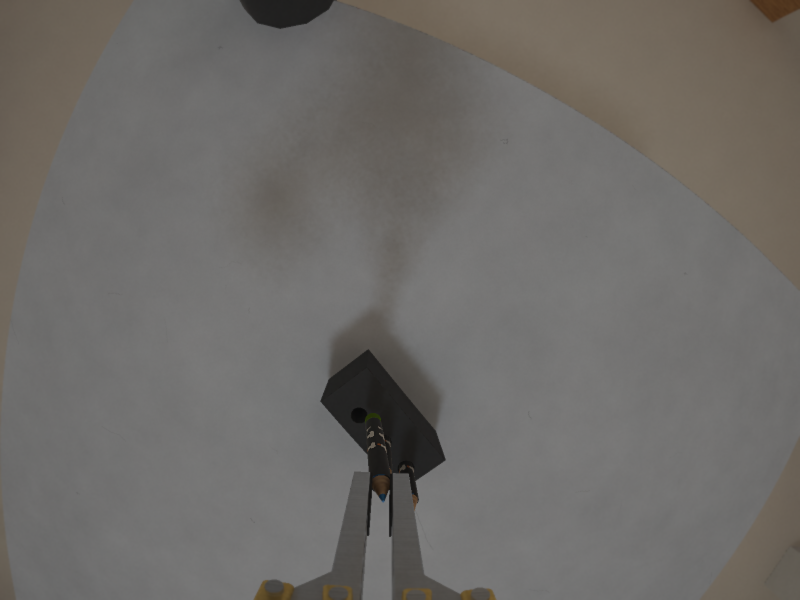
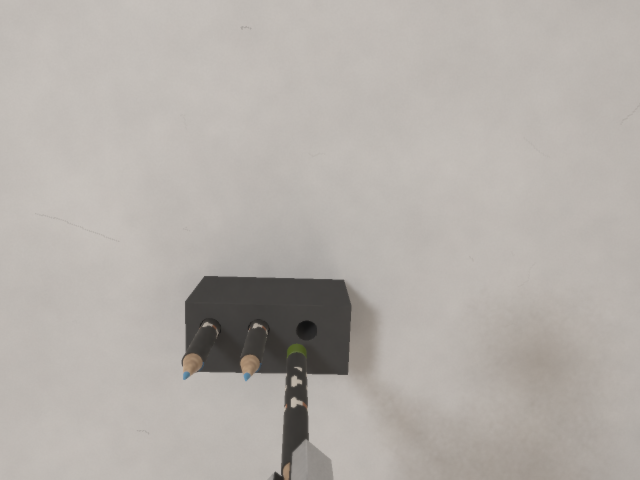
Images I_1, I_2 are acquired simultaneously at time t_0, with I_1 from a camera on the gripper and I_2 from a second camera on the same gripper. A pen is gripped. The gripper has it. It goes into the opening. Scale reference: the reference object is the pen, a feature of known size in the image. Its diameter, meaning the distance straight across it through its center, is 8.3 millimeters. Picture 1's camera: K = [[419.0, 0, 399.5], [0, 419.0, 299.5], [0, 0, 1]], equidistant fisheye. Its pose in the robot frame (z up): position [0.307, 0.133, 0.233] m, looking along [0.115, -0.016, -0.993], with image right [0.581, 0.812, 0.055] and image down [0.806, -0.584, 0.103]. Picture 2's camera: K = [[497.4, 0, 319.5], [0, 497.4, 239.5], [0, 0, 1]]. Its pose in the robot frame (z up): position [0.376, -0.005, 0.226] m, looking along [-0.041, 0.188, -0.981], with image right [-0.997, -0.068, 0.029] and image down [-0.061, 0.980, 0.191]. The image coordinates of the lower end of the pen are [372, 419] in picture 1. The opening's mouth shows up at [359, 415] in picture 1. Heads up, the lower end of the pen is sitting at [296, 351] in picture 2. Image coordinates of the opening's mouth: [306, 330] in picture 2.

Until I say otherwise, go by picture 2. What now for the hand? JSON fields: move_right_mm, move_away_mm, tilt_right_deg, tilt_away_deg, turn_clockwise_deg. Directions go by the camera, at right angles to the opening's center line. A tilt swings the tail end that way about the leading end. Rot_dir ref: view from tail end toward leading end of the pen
{"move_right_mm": 4.1, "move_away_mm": -6.3, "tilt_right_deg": -1, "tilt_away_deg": -4, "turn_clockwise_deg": 0}
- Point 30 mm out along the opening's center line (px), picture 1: [356, 438]
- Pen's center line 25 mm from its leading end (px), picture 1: [375, 436]
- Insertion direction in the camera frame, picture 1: [-0.05, -0.10, 0.99]
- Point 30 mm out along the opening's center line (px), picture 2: [306, 360]
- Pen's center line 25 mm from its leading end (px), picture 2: [296, 382]
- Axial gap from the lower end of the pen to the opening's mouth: 0.0077 m
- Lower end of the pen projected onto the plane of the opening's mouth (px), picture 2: [297, 344]
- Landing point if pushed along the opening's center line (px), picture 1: [373, 414]

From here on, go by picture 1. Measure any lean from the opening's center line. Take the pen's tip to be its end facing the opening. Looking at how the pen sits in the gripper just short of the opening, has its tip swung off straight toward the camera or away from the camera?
Its tip has swung 3.2° away from the camera.

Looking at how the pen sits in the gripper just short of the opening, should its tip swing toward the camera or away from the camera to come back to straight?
Its tip should swing 3.2° toward the camera.

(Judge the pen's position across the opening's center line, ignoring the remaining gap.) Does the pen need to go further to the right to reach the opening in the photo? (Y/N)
N
